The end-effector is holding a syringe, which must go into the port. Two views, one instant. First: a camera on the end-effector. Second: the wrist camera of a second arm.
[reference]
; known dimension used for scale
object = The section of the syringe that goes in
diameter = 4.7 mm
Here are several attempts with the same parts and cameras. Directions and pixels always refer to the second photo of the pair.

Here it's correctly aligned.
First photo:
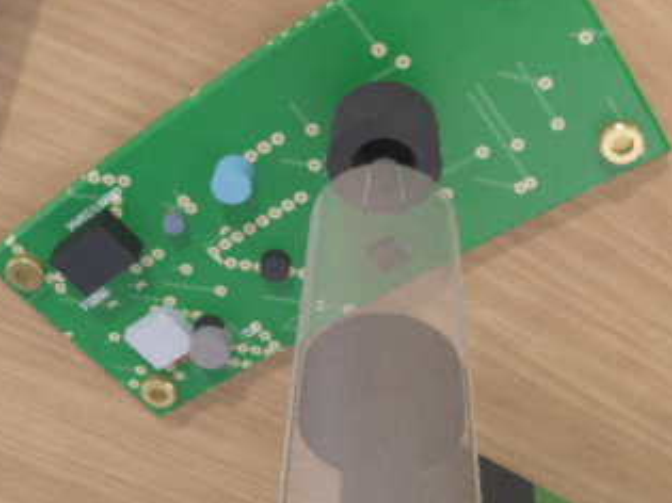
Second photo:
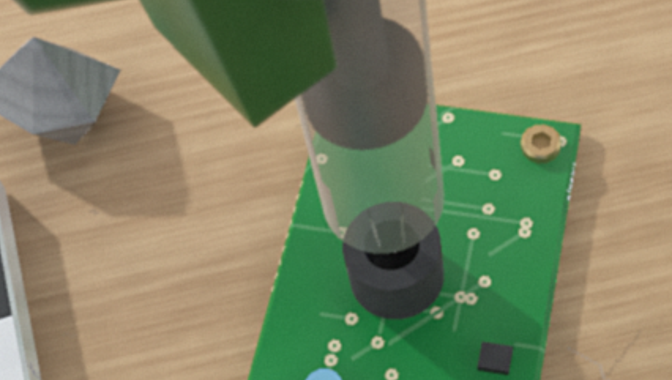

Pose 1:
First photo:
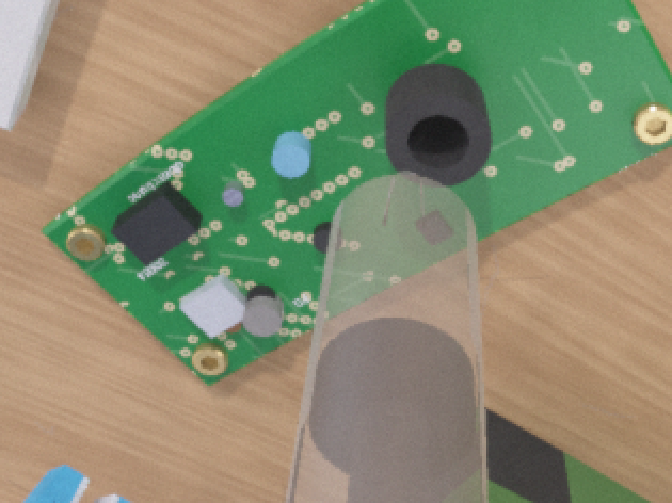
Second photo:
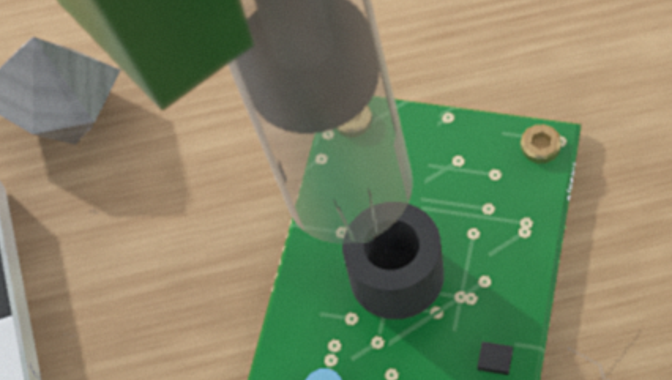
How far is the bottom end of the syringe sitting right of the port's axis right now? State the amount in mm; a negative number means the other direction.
-3.4

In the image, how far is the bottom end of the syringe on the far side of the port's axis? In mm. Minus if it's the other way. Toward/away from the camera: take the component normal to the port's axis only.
-2.5
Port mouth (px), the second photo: (391, 244)
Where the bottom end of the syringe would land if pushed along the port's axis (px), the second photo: (370, 265)
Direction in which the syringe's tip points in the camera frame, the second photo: [0.08, 0.48, 0.87]

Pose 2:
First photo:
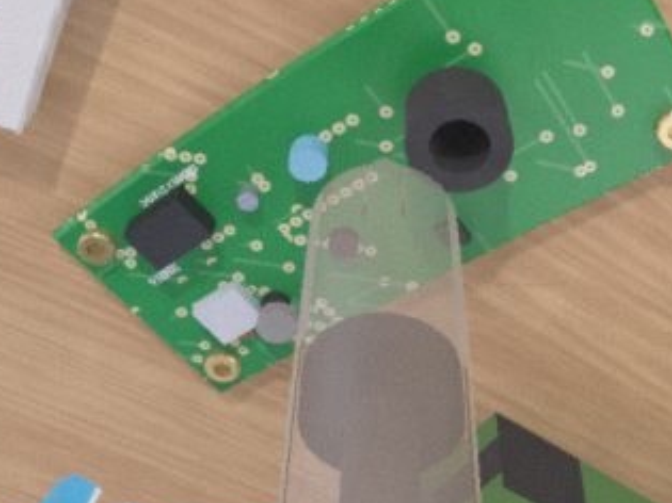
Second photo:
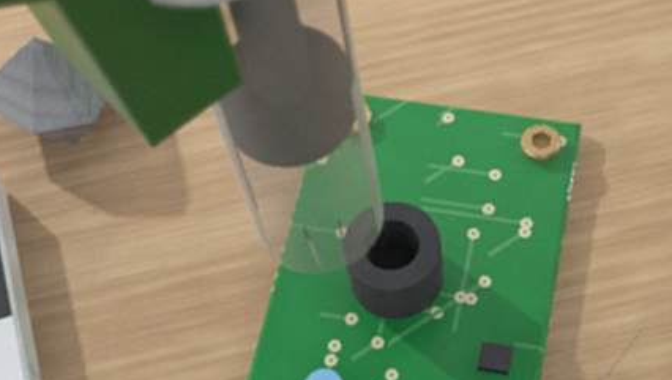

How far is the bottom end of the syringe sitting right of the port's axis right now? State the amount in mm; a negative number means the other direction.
-8.3

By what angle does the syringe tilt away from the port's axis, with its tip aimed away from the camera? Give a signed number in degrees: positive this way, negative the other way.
0

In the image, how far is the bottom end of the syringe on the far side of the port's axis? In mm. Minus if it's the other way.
-4.3
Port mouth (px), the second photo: (391, 244)
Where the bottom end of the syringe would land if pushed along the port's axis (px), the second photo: (338, 285)
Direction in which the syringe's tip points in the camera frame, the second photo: [0.03, 0.49, 0.87]

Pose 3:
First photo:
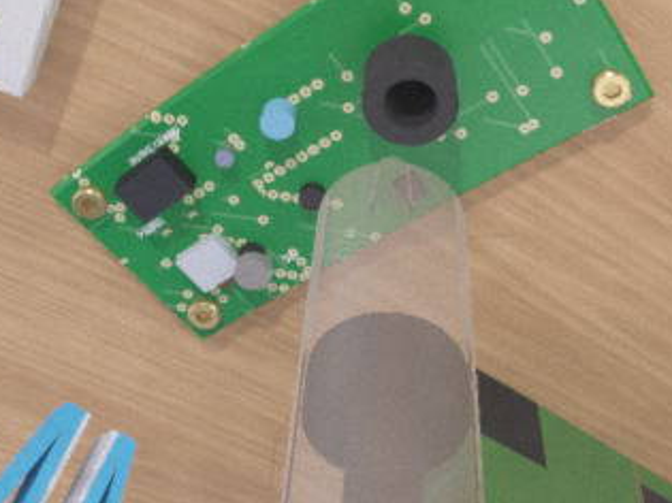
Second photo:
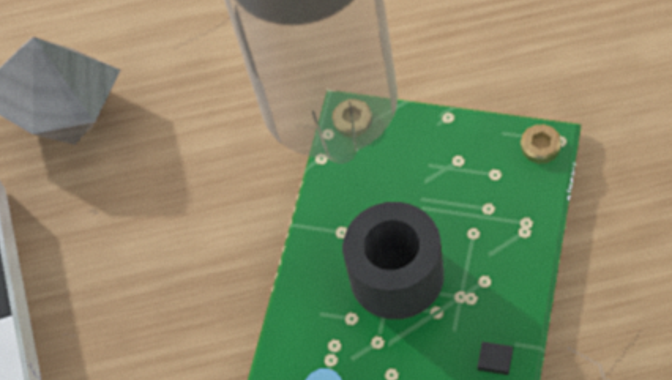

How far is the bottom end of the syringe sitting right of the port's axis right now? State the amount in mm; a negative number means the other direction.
-4.0

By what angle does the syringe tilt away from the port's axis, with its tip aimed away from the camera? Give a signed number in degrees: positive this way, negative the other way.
1

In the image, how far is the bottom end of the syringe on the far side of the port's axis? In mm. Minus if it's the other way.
1.3
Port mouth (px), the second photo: (391, 244)
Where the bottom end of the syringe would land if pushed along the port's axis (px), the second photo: (361, 242)
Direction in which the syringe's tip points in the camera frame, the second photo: [0.04, 0.48, 0.88]

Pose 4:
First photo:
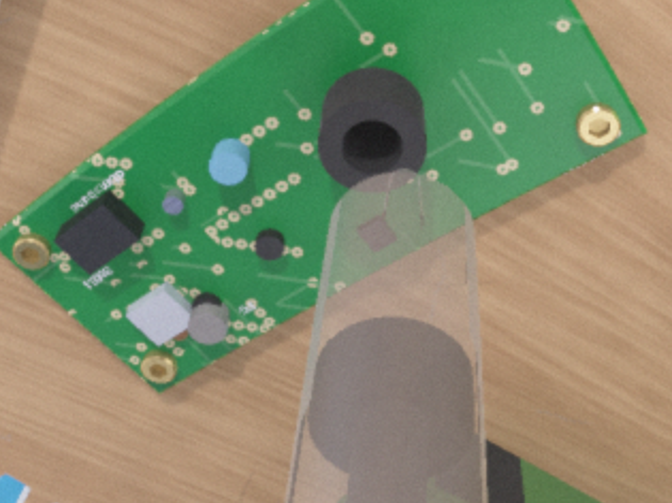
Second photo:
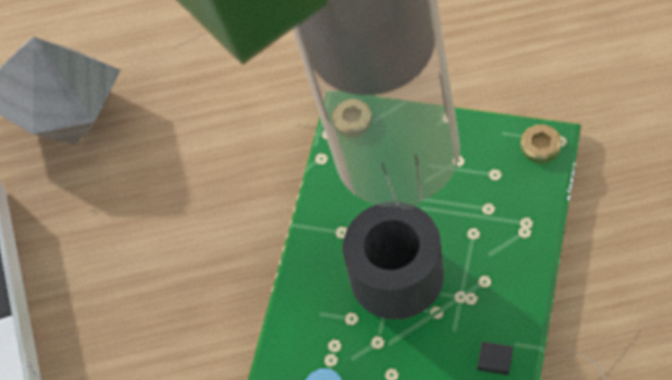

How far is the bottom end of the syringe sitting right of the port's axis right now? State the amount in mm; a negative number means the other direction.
3.2

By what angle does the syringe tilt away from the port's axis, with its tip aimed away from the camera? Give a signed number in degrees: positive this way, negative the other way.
0

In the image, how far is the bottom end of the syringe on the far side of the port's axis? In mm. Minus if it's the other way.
2.3
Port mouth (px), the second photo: (391, 244)
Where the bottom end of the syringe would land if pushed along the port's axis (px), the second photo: (412, 226)
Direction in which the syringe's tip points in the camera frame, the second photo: [0.08, 0.48, 0.87]

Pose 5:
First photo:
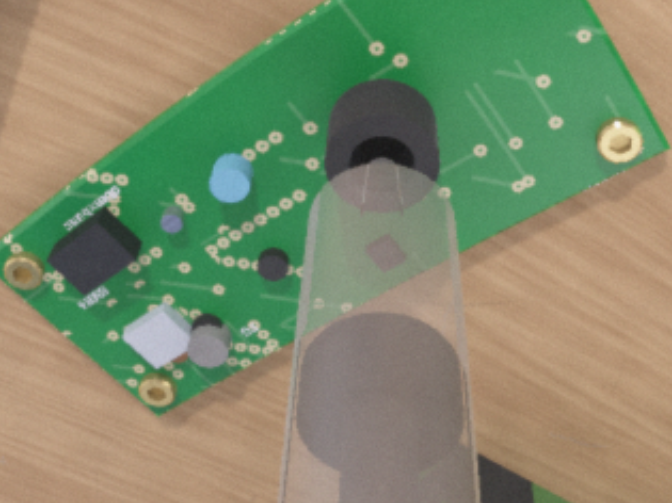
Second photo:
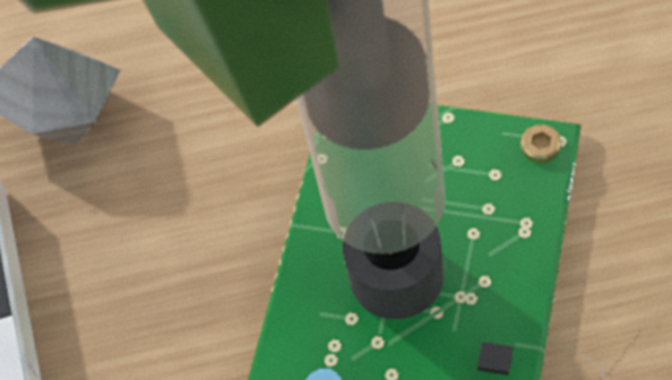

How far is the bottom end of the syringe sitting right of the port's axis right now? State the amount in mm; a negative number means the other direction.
0.1

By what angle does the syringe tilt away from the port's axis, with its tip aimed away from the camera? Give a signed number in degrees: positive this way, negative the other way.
0

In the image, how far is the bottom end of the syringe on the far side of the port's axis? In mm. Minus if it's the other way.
-0.1
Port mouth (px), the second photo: (391, 244)
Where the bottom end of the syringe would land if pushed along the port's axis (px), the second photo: (392, 245)
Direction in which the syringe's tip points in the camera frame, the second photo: [0.03, 0.49, 0.87]
